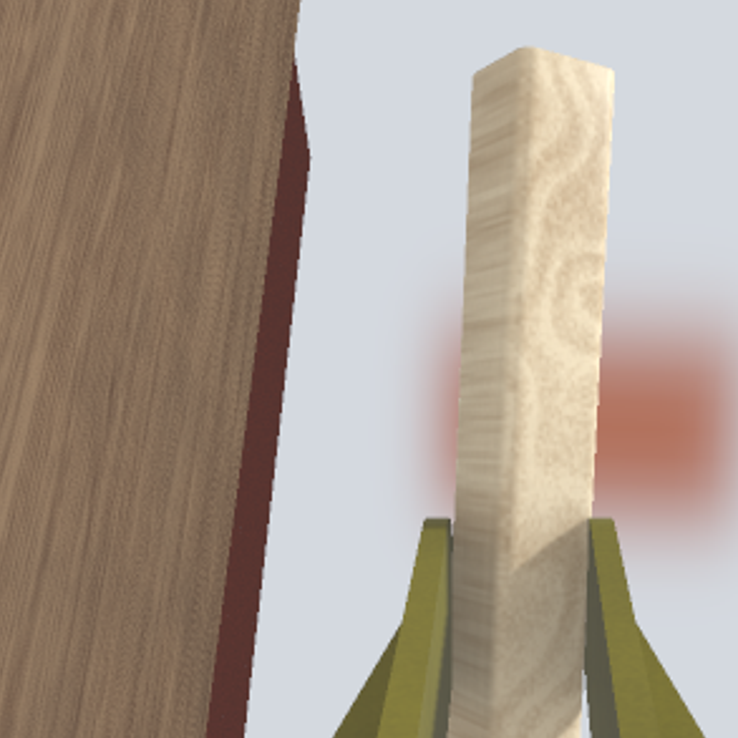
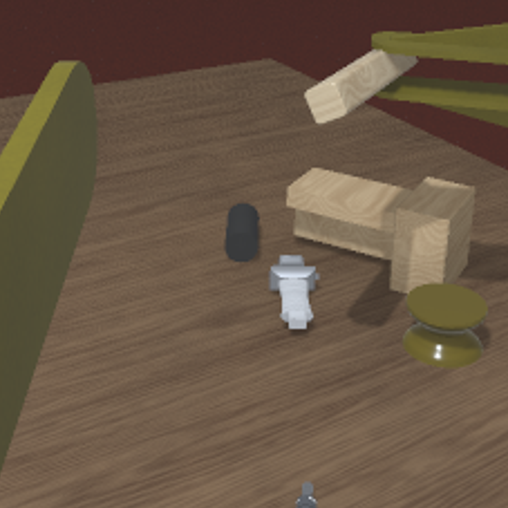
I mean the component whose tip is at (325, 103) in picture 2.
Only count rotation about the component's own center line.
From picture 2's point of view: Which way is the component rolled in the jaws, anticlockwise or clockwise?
Anticlockwise
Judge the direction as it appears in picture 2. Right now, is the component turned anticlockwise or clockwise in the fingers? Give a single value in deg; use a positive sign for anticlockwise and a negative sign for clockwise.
31
